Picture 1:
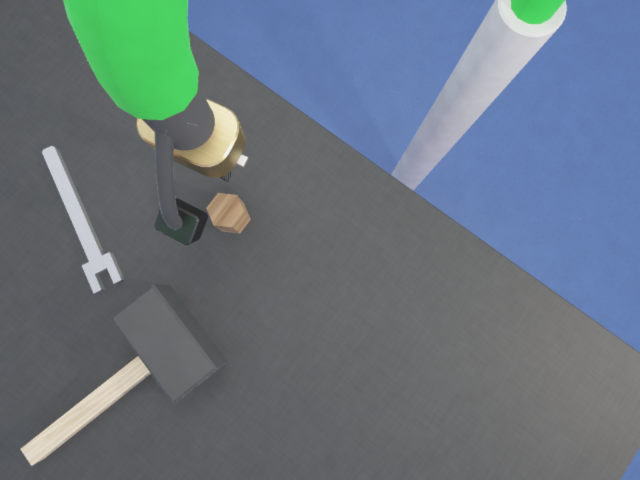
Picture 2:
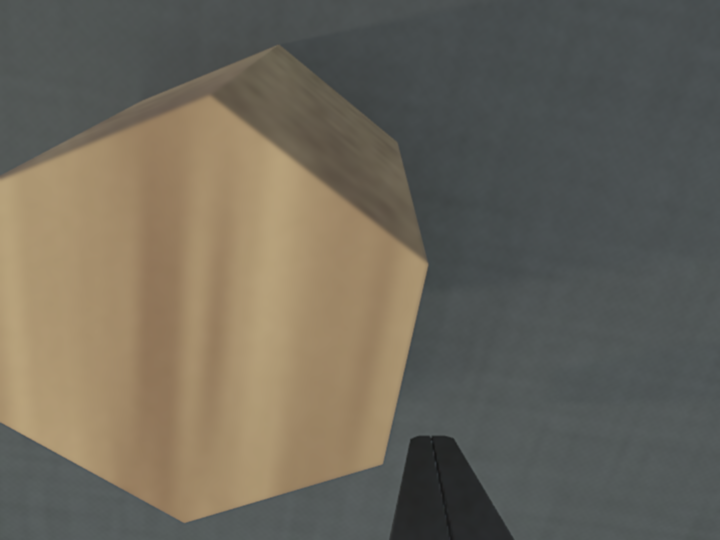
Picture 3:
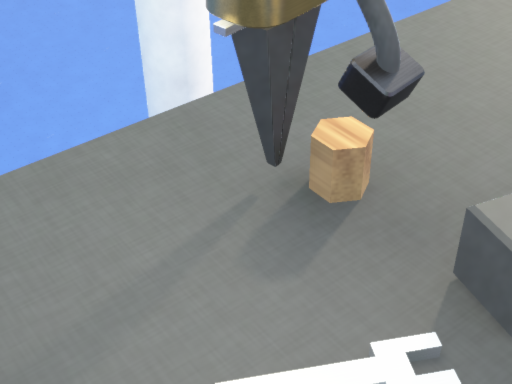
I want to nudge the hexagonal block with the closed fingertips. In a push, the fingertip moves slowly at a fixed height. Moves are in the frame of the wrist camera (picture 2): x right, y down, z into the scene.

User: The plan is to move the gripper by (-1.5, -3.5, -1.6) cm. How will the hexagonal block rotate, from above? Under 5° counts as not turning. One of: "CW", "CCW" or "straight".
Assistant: CCW
